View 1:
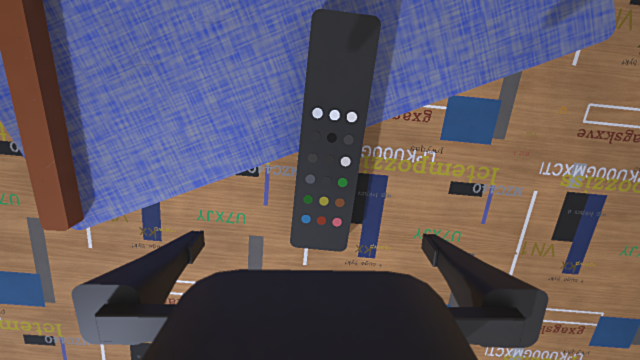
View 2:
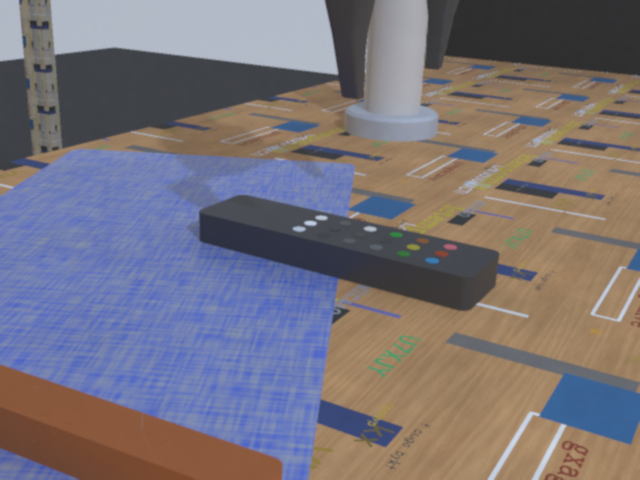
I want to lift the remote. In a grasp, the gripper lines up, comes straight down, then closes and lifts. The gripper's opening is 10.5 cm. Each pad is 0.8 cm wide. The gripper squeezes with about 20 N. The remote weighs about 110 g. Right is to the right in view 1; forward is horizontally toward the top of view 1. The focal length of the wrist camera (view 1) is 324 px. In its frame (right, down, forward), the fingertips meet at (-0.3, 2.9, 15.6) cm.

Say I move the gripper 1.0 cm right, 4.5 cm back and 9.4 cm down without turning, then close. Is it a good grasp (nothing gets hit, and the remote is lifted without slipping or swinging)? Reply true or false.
true
